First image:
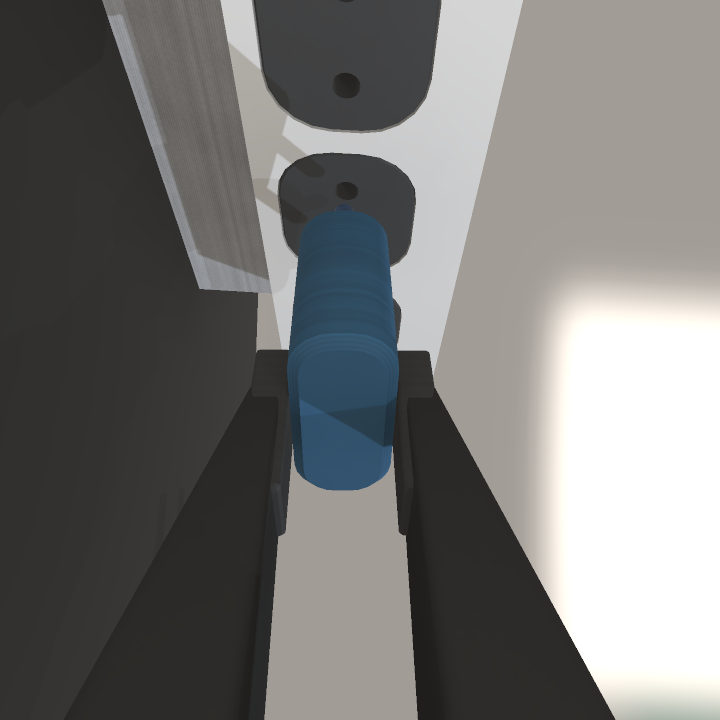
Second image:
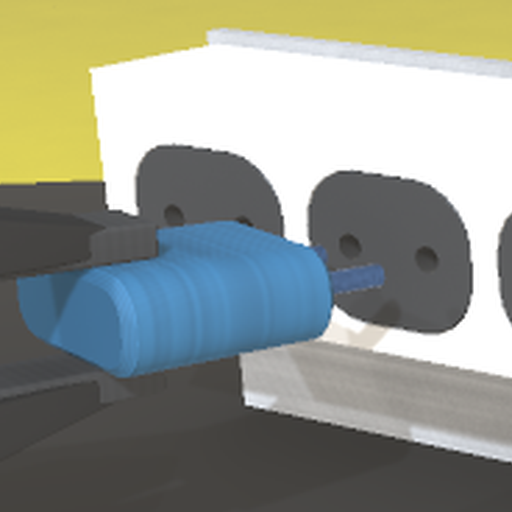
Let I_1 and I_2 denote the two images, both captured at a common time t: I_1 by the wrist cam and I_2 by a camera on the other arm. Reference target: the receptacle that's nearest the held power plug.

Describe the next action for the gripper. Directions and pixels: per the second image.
Tilt the held power plug's rear end 11° toward the bottom of the picture and 13° toward the viewer, pivoting on its tip. Shift the held power plug 0.6 mm toward the bottom of the picture and 1.1 mm toward the viewer. Then guide it straight in.
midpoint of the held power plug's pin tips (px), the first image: (343, 247)
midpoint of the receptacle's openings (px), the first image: (346, 219)
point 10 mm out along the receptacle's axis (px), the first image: (343, 250)
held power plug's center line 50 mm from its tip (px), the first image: (343, 401)
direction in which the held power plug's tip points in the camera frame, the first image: [-0.02, -0.68, 0.73]
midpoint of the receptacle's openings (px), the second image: (388, 253)
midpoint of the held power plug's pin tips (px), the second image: (351, 264)
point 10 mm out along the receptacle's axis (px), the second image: (355, 266)
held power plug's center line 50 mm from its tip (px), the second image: (104, 306)
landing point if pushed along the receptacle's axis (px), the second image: (383, 252)
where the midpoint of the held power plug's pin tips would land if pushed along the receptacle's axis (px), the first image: (346, 216)
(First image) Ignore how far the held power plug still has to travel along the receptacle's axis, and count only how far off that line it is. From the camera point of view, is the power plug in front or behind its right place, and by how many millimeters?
In front, 1.2 mm
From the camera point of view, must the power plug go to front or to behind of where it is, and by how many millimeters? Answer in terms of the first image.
To behind, 1.2 mm
